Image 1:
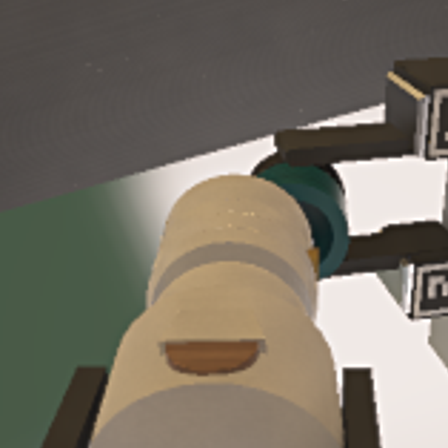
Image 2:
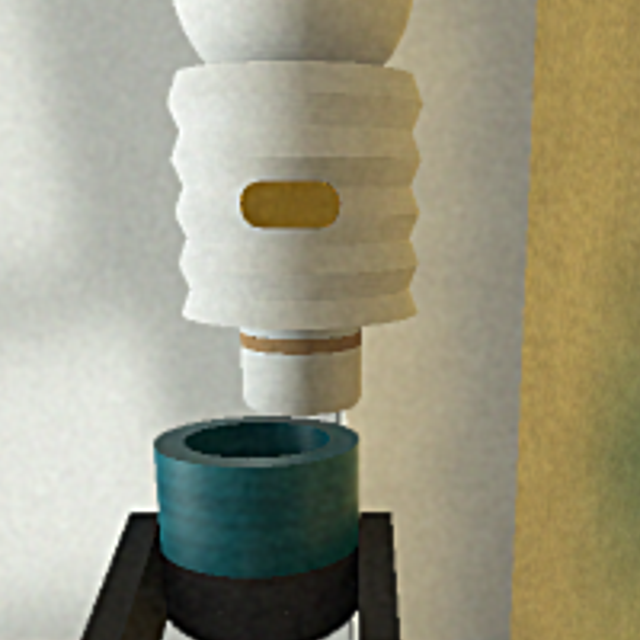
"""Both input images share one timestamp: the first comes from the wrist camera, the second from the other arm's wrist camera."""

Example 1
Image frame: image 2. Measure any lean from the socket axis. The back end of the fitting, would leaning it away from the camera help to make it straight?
Yes
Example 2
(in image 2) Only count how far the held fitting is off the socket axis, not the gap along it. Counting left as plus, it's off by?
-6.1 mm
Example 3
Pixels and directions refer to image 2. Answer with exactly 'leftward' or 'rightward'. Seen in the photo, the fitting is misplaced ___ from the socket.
rightward
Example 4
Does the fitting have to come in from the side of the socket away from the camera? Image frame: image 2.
Yes
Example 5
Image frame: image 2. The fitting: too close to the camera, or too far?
Too far
